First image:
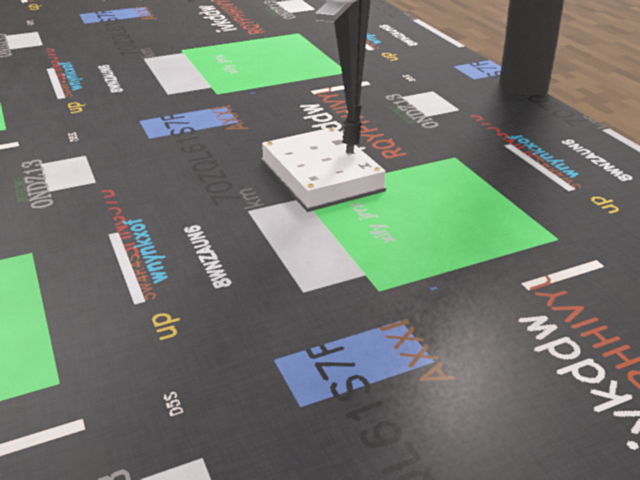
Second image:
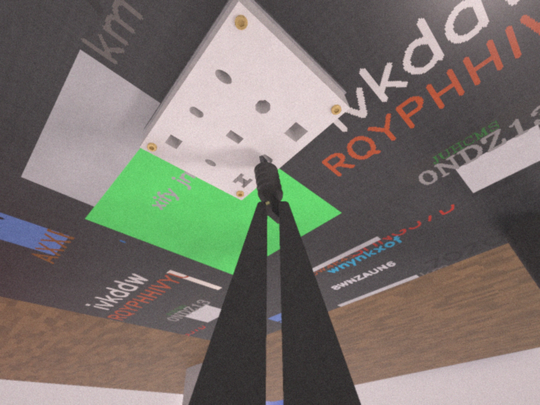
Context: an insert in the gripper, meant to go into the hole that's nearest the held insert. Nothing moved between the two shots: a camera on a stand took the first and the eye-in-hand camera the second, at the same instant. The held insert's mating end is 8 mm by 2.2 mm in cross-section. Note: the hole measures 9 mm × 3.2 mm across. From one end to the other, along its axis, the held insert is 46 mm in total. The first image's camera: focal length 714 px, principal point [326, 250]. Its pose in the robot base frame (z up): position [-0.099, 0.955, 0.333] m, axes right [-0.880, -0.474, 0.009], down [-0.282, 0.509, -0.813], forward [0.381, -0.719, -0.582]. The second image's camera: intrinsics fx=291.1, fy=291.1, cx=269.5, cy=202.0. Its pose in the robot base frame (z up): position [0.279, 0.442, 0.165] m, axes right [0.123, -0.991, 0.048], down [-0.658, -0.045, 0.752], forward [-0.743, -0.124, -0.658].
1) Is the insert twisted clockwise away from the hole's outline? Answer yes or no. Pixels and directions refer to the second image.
Yes
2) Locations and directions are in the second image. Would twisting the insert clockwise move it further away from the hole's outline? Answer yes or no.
Yes
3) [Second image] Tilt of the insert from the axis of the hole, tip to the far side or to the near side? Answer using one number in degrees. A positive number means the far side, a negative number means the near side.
-3
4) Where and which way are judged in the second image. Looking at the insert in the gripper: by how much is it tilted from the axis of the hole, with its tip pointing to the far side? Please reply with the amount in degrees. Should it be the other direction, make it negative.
-3
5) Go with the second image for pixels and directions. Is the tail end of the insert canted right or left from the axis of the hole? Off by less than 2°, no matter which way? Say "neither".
right
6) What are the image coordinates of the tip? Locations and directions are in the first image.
[349, 153]
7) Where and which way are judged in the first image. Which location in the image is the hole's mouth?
[351, 153]
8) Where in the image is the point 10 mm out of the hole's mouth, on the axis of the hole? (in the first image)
[351, 144]
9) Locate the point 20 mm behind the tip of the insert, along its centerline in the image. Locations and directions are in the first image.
[351, 132]
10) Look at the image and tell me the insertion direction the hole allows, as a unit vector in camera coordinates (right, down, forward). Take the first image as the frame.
[-0.01, 0.81, 0.58]
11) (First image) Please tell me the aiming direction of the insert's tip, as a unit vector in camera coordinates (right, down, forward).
[-0.09, 0.85, 0.52]
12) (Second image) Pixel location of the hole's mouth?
[267, 158]
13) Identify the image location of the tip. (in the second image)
[263, 159]
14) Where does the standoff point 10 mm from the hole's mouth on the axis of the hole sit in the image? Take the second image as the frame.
[267, 168]
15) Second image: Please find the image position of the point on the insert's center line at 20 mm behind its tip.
[268, 182]
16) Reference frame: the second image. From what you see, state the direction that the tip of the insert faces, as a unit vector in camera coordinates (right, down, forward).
[-0.15, -0.78, 0.61]
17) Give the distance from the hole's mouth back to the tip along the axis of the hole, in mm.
1.6
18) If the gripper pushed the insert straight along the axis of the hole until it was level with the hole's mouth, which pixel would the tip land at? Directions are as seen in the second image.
[263, 157]
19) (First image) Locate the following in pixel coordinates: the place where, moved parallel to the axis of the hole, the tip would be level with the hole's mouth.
[349, 154]
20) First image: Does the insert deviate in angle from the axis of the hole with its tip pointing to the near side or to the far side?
near side
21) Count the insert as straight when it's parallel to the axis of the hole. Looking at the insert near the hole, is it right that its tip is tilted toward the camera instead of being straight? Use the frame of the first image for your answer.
Yes
